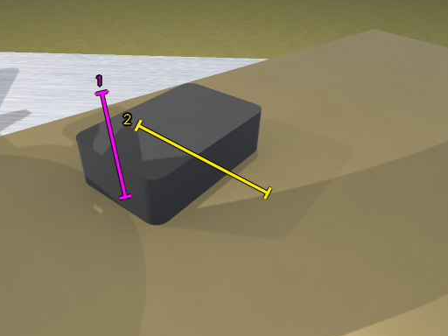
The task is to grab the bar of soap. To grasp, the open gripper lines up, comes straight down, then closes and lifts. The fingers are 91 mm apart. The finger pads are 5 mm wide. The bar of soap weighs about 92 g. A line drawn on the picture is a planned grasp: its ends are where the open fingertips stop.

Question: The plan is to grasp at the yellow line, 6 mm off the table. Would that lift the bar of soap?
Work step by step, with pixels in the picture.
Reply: Open fingertips: (138, 125) and (267, 193)
Way in: clear.
The fingers overlap it by 19 mm from their tips.
Width at the pads: 55 mm
Once gripped, the pads press on it head-on.
Weight: about 92 g
Center of mass: (176, 142), 4 mm horizontally from the middle of where it's gripped
The pads can hold that.
Answer: Yes.
